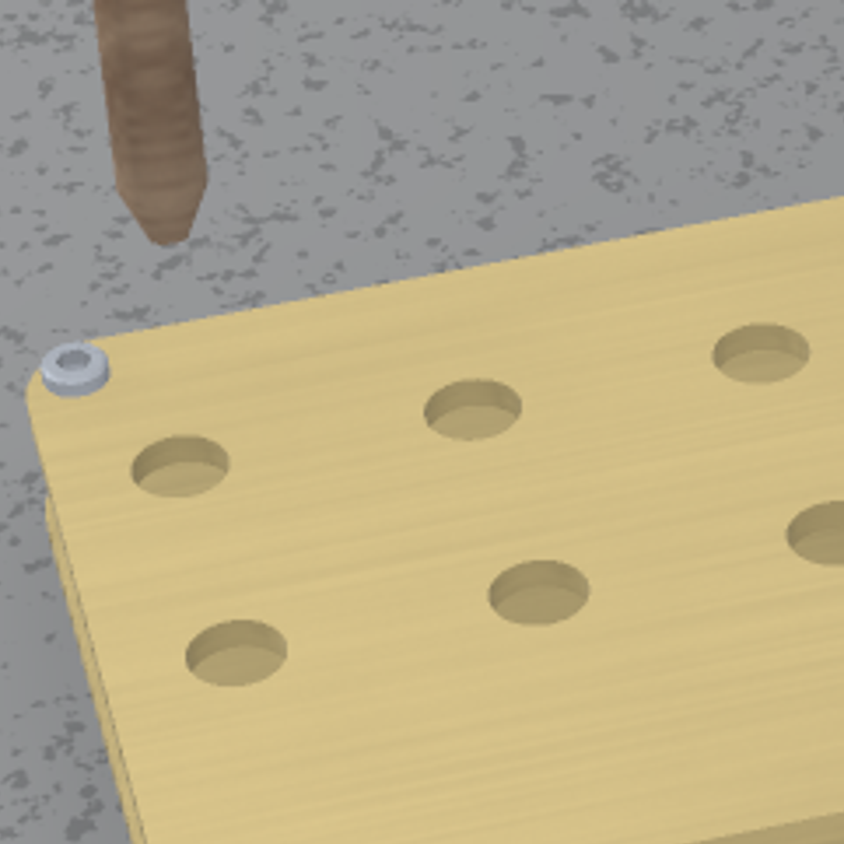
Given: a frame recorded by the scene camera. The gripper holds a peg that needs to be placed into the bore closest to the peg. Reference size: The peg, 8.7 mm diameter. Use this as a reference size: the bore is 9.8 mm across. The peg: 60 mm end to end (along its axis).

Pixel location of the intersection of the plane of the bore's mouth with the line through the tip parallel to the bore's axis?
[204, 487]
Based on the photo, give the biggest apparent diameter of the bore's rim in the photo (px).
100 px
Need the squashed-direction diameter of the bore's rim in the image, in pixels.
61 px
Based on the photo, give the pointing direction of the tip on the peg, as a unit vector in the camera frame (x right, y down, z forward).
[0.08, 0.92, 0.37]
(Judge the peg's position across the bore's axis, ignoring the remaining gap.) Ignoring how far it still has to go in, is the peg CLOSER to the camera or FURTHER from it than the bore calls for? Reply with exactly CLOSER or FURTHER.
CLOSER
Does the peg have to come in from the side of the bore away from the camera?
No
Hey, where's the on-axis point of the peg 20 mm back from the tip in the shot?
[143, 32]
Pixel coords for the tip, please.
[169, 239]
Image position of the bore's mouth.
[180, 466]
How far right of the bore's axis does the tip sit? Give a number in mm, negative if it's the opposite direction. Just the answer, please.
+2.0
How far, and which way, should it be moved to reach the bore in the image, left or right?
2.0 mm left
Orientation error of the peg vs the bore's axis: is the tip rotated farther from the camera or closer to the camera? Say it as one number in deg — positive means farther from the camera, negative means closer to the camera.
-21.2
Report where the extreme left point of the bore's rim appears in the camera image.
[131, 473]
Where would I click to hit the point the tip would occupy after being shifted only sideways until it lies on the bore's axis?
[144, 218]
